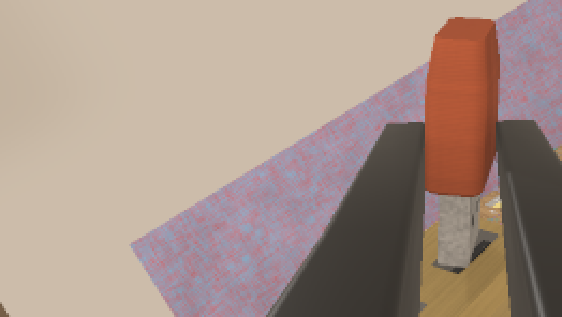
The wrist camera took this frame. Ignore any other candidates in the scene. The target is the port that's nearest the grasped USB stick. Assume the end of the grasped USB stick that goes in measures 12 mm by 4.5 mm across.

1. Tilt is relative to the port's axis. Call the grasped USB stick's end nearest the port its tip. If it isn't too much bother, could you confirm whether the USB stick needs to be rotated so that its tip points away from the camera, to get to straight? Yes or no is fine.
Yes
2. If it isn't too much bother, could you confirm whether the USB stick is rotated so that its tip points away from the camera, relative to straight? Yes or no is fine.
No
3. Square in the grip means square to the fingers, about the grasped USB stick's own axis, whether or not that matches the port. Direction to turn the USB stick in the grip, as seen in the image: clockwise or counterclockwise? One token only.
counterclockwise
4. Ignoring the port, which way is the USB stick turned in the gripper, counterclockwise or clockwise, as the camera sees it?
It's turned clockwise in the gripper.
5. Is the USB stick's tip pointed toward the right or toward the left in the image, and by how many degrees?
Toward the left, 3°
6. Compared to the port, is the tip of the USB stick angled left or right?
Left.
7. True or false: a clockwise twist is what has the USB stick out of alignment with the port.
False
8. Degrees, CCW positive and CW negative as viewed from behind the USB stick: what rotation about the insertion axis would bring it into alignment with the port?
-22°
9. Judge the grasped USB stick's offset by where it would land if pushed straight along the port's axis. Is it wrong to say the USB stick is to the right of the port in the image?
Yes
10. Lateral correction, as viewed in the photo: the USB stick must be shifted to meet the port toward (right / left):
Right
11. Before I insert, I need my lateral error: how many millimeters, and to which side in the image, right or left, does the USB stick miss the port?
1.1 mm, left
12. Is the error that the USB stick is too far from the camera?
No
